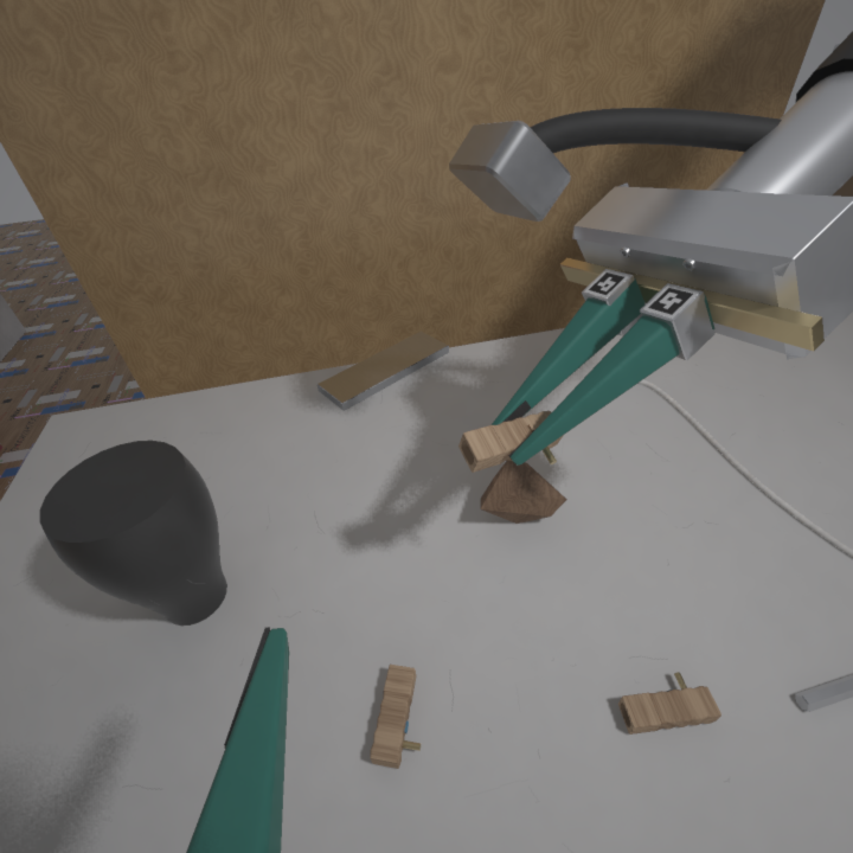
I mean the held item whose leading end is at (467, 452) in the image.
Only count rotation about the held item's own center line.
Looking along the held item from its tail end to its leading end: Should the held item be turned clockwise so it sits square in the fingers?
Yes

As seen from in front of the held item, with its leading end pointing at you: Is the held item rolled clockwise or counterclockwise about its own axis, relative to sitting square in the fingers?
Clockwise

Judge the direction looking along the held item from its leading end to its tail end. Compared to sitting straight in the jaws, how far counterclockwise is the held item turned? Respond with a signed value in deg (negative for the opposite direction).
-28
